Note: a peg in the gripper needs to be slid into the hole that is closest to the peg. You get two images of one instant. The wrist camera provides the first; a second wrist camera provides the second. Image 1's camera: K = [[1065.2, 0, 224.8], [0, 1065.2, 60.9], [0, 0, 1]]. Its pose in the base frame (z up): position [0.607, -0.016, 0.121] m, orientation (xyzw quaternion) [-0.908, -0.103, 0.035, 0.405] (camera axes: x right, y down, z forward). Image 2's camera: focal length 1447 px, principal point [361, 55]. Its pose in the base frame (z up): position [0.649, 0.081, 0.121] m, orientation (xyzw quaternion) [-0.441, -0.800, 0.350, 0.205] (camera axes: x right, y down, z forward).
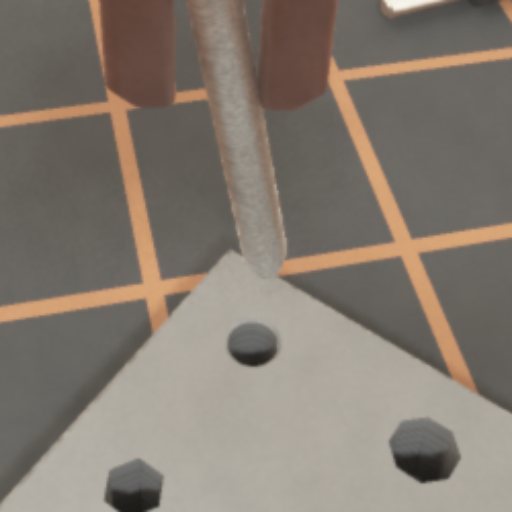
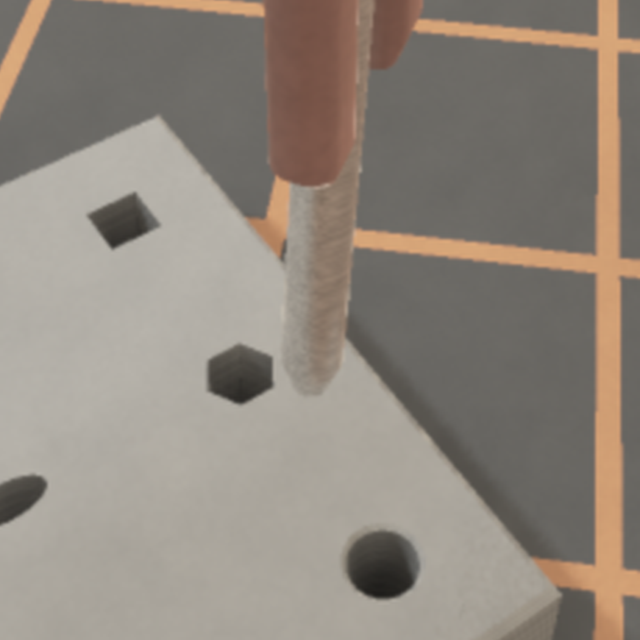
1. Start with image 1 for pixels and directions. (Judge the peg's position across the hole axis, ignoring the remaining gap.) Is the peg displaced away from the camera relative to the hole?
No
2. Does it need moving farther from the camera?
Yes.
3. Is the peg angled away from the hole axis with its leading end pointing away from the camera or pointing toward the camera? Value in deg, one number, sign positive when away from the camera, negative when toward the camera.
1
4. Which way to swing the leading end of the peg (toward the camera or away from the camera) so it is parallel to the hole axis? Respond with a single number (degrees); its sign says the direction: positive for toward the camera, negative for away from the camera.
1
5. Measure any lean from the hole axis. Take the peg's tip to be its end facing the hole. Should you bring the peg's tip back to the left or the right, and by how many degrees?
The left, 9°
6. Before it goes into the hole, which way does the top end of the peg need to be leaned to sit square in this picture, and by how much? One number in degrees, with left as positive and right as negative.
-9°
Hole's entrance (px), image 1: [252, 342]
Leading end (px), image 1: [268, 268]
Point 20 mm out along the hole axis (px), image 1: [259, 232]
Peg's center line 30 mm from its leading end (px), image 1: [222, 41]
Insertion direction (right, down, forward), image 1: [-0.02, 0.74, 0.67]
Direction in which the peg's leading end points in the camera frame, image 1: [0.15, 0.73, 0.67]
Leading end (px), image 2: [309, 383]
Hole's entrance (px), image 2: [383, 561]
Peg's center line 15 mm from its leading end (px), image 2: [321, 217]
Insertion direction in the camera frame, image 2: [-0.02, 0.74, 0.67]
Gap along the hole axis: 22 mm
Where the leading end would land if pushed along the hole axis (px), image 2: [311, 544]
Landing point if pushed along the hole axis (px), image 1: [258, 387]
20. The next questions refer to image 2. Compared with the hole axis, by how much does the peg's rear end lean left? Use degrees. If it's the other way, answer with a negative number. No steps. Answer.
-3
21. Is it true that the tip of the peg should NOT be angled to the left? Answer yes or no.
yes
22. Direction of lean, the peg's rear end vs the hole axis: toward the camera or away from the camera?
Away
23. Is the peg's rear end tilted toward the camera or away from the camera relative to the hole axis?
Away
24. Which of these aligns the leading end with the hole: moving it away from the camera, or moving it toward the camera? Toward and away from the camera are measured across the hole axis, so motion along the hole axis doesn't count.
Toward
